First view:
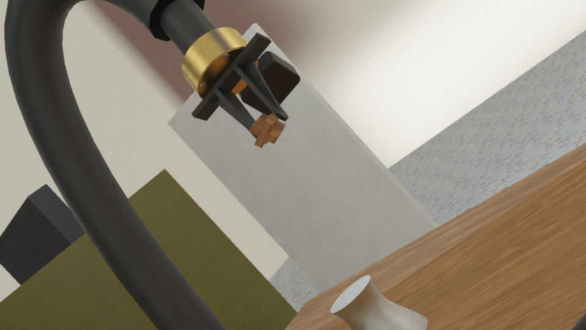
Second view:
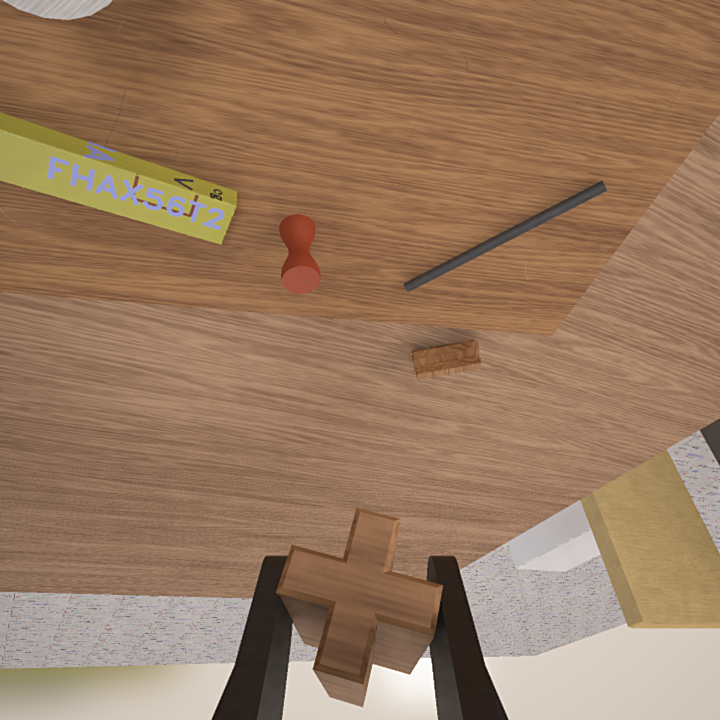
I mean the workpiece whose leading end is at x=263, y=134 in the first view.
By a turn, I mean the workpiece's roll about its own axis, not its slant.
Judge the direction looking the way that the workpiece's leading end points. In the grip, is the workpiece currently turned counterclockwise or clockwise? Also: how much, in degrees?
clockwise, 15°
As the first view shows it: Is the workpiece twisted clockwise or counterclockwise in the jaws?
counterclockwise
